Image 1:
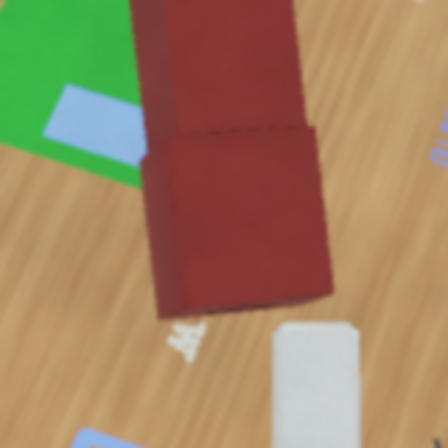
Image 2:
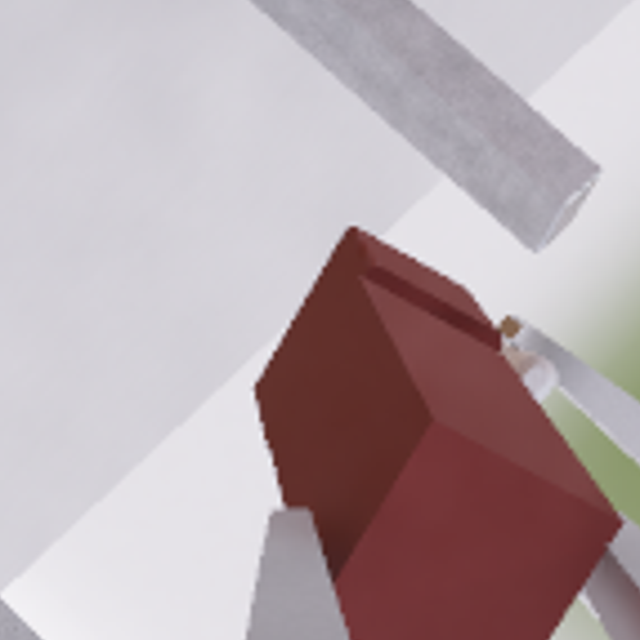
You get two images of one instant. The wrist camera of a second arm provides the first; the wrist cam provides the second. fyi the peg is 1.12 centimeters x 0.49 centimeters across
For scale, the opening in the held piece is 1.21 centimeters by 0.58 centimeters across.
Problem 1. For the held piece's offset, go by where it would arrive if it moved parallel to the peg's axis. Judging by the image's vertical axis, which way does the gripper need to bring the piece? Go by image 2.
Down
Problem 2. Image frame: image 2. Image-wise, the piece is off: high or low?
High
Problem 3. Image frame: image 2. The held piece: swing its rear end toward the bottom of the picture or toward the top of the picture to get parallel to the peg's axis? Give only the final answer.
up
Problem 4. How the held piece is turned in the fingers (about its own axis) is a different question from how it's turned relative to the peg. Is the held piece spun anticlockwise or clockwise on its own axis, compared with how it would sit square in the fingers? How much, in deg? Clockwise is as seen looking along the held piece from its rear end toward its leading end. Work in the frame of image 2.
clockwise, 28°
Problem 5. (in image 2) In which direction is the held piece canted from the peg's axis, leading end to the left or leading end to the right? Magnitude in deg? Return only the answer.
left, 1°
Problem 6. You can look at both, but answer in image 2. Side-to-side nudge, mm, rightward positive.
19.1 mm
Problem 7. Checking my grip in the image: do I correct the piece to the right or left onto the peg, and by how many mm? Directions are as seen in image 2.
Right, 19.1 mm
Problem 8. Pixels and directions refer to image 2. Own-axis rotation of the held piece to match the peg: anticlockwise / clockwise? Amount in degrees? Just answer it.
clockwise, 12°
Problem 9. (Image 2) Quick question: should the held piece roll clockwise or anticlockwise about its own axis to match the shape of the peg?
clockwise
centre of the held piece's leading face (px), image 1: [244, 308]
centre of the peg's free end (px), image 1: [315, 325]
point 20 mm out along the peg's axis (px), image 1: [313, 176]
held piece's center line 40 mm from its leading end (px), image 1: [212, 31]
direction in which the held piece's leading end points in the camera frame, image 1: [0.12, 0.99, 0.03]
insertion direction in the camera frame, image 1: [0.00, 1.00, -0.09]
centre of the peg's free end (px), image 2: [519, 397]
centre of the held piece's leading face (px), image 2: [360, 342]
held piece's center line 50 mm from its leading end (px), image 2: [416, 462]
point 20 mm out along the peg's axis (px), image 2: [548, 411]
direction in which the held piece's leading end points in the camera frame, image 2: [-0.03, -0.28, 0.96]
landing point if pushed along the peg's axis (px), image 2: [356, 339]
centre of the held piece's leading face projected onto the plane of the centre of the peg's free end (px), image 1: [244, 351]
